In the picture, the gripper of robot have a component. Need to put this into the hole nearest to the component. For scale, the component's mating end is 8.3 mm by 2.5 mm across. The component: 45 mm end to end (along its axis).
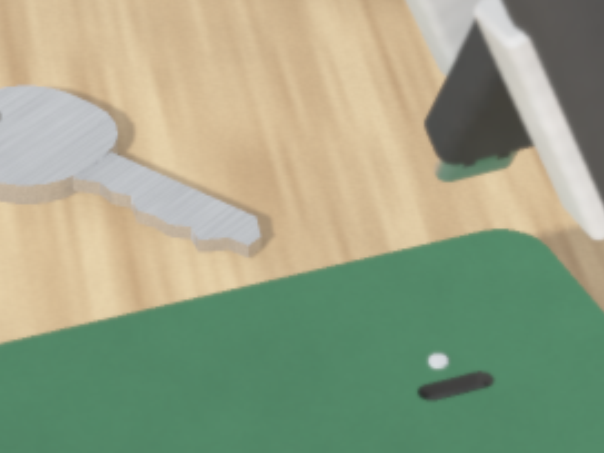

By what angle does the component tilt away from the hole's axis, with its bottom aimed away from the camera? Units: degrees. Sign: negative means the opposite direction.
26
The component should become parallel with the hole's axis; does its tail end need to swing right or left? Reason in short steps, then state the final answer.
Bottom at [472, 165]
10 mm back along its center line: [501, 113]
If it were straight, that would be at [480, 75]
The difference has a component of 23.8 px right
At about 10.76 px/mm, that's 23.8 / 10.76 = 2.2 mm
Its tail end leans asin(2.2 / 10) = 13° that way, so its bottom points left
Answer: Left
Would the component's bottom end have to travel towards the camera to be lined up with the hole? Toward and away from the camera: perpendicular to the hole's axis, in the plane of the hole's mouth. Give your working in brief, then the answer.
Bottom at [472, 165], hole at [456, 386]
Gap along the axis ≈ 28.5 mm
Pushed straight in, it lands at [452, 397]
Its miss has a component of 11.7 px towards the camera
Scale that way ≈ 5.99 px/mm
Offset = 11.7 / 5.99 = 2.0 mm
Answer: No
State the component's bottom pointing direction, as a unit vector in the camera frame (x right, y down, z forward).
[-0.23, 0.36, 0.90]
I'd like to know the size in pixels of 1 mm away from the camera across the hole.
6.0
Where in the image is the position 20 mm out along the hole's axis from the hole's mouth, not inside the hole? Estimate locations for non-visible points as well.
[469, 227]
